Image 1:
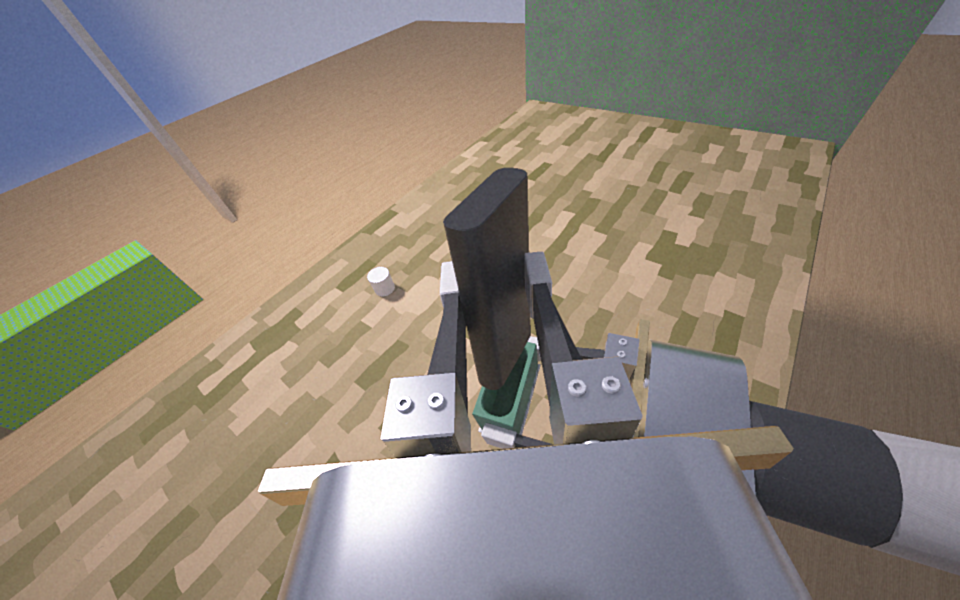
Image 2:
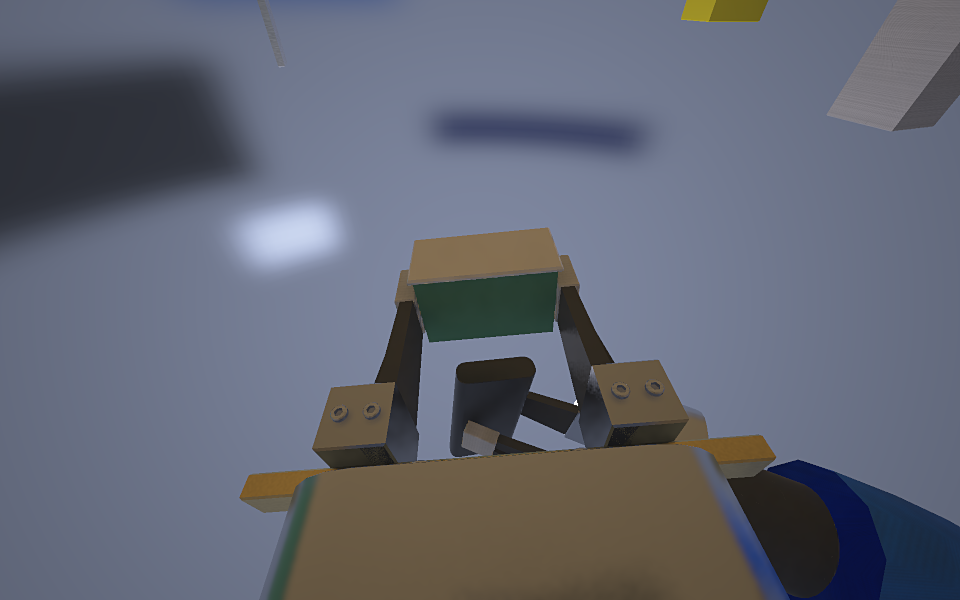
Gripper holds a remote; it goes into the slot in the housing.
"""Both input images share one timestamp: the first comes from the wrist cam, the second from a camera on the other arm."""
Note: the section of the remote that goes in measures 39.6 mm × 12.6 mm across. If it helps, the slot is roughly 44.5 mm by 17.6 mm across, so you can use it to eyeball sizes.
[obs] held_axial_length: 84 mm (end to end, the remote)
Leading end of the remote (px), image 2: (496, 369)
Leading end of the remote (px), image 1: (505, 355)
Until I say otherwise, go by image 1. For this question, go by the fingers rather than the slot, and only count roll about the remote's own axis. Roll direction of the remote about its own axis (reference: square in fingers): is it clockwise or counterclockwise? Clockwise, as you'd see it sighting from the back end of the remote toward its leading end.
Clockwise
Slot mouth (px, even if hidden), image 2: (489, 317)
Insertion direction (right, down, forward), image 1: [0.16, 0.57, 0.81]
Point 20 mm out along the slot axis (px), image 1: (501, 362)
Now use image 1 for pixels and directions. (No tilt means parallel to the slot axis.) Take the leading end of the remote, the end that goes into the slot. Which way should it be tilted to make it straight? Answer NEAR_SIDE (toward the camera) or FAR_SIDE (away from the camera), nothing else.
FAR_SIDE
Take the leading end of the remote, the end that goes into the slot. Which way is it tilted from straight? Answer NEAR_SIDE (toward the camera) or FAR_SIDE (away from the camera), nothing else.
NEAR_SIDE
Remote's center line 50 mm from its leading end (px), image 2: (485, 418)
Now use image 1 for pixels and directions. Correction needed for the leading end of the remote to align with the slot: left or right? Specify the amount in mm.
Left, 3 mm
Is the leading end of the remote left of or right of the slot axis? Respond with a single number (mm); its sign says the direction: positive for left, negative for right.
-3
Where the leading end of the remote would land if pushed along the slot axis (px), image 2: (492, 323)
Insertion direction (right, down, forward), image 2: [-0.09, -0.73, -0.68]
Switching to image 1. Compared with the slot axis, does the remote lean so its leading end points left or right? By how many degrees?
Left, 4.4°
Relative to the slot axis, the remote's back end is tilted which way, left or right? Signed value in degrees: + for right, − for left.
4.4
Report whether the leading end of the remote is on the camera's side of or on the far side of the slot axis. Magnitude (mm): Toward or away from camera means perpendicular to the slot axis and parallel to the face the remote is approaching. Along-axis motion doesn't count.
Camera's side, 3 mm
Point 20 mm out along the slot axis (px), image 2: (492, 346)
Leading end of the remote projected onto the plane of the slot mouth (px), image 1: (511, 380)
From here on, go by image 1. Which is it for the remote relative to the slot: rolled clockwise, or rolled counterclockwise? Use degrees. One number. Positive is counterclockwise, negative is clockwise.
-8.7
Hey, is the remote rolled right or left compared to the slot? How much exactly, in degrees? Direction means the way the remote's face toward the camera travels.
Left, 8.7°
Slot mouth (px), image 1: (505, 377)
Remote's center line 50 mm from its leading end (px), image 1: (497, 277)
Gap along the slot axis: 33 mm
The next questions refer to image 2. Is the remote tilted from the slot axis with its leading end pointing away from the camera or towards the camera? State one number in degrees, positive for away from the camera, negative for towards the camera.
-1.0
